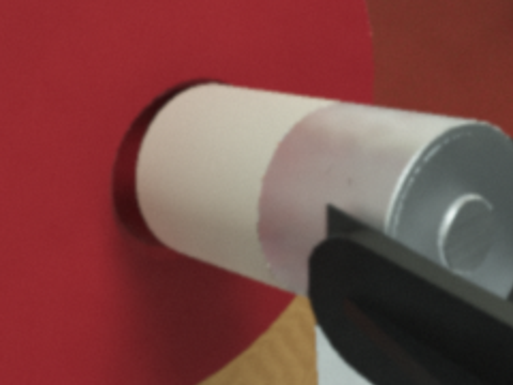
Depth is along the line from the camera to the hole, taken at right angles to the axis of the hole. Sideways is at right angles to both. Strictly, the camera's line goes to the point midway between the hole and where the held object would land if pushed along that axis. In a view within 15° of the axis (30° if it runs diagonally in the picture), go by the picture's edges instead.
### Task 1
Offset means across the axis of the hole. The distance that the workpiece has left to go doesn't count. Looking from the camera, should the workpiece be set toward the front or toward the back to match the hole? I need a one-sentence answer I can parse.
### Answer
It should be set toward the back.

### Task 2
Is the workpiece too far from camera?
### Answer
No

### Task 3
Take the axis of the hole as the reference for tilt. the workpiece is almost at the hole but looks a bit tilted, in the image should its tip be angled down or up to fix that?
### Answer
its tip should be angled up.

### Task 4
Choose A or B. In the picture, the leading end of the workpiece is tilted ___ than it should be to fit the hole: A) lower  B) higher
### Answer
A

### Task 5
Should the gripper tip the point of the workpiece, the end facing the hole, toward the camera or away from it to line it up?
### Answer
Toward the camera

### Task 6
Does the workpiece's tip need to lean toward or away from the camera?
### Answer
It needs to lean toward the camera.

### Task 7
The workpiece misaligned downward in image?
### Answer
No

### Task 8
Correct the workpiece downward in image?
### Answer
Yes
